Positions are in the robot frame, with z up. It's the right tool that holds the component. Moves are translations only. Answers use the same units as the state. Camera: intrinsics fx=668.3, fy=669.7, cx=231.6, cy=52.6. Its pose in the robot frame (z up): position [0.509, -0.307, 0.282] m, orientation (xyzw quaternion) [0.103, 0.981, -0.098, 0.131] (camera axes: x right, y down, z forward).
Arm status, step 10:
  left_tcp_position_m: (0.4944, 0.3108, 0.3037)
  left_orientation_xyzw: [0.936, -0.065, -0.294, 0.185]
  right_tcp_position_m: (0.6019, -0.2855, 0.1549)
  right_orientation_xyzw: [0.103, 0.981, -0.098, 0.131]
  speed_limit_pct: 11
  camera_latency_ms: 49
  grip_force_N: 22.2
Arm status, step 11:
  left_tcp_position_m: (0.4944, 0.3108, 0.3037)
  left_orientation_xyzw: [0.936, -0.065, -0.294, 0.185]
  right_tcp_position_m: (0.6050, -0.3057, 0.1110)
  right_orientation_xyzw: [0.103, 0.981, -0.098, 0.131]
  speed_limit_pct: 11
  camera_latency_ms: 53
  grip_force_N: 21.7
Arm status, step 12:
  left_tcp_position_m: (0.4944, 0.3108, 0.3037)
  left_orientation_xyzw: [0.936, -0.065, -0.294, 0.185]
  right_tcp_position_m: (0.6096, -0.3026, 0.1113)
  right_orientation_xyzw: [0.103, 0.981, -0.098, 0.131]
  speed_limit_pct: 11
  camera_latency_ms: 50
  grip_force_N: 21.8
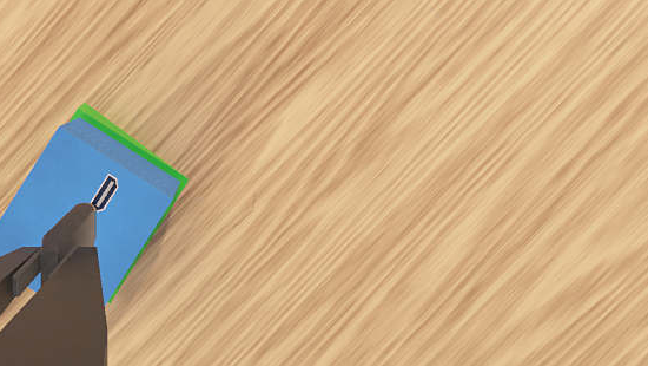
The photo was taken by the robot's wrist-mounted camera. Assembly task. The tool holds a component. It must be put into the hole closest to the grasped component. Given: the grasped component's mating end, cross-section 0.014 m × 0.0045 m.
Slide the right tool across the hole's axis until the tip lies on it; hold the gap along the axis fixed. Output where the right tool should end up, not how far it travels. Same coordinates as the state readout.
(0.6117, -0.3044, 0.1122)
